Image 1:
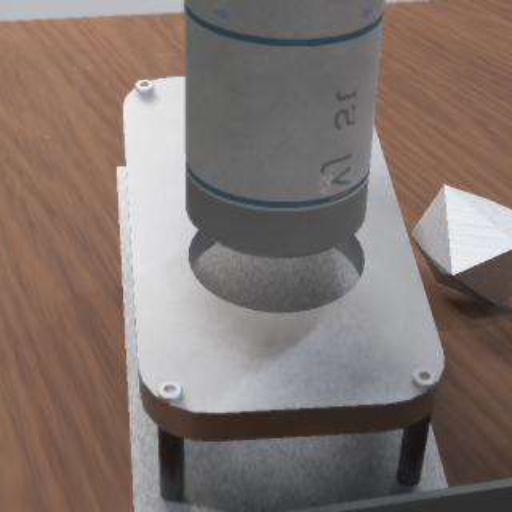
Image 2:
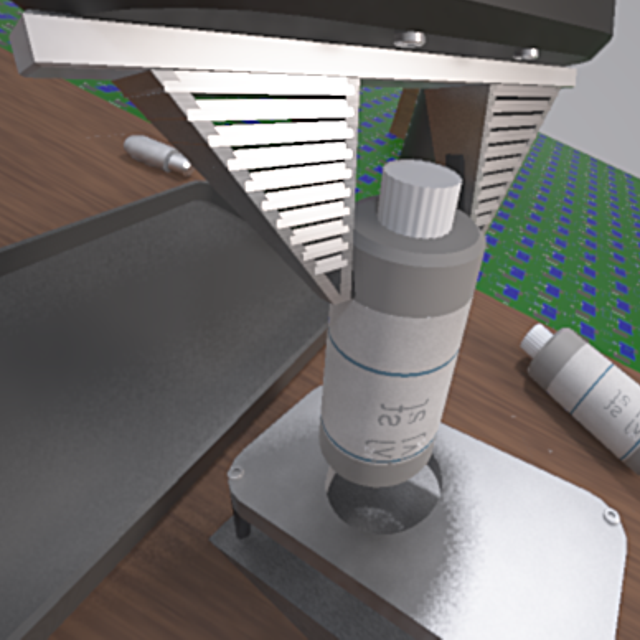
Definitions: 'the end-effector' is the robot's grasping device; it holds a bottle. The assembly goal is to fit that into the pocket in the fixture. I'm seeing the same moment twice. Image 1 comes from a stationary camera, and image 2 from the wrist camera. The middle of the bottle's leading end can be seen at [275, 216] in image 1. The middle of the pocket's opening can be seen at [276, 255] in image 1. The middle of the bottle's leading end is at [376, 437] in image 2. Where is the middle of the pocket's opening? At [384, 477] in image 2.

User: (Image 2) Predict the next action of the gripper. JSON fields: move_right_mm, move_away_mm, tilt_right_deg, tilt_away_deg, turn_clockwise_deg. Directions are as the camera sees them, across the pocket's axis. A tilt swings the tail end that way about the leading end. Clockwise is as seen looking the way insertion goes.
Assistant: {"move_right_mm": 3.2, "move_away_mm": -3.5, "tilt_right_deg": -5, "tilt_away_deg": 4, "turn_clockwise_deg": 0}
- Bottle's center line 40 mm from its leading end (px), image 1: [283, 24]
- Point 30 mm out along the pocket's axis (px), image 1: [282, 133]
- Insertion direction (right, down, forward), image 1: [-0.06, 0.72, 0.69]
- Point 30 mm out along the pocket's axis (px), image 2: [388, 405]
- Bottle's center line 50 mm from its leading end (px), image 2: [399, 309]
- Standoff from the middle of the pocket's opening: 13.6 mm
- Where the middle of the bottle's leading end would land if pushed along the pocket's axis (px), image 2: [375, 468]
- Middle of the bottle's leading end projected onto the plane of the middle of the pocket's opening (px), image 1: [273, 269]
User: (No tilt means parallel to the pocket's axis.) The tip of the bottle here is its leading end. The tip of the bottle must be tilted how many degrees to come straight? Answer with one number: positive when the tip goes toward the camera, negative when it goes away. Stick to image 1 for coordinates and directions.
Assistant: -6°
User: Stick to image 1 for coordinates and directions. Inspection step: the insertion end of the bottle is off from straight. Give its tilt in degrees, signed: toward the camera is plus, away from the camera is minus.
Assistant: 6°
